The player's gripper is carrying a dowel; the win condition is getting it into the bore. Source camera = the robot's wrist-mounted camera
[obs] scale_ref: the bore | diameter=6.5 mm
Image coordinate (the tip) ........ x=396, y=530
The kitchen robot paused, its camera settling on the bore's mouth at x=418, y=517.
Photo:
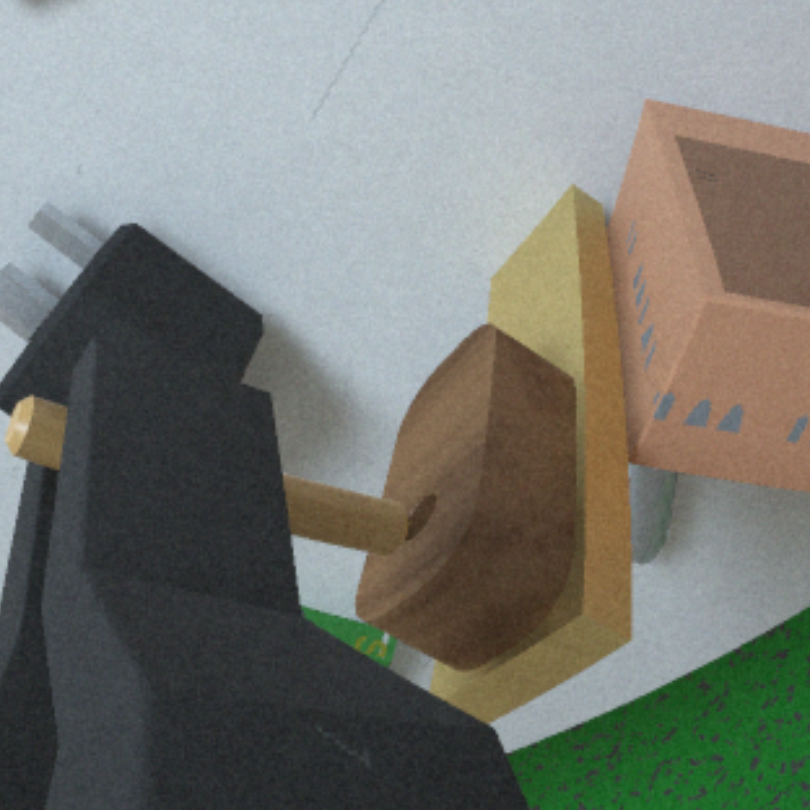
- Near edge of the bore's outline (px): x=427, y=521
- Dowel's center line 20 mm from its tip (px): x=195, y=479
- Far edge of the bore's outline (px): x=410, y=512
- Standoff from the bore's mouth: 12.3 mm
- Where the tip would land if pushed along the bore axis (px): x=499, y=589
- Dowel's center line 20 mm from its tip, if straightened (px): x=211, y=416

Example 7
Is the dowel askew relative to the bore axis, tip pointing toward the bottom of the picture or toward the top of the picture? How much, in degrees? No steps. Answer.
15° up

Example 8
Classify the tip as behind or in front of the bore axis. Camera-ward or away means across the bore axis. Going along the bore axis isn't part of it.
In front

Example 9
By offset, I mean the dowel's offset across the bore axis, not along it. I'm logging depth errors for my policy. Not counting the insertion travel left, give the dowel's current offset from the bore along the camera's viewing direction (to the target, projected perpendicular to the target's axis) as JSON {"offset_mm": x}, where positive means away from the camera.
{"offset_mm": -28.9}

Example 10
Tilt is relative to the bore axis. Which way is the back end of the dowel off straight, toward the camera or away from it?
Toward the camera, by 14°.

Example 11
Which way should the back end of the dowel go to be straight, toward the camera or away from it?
Away from the camera, by 14°.
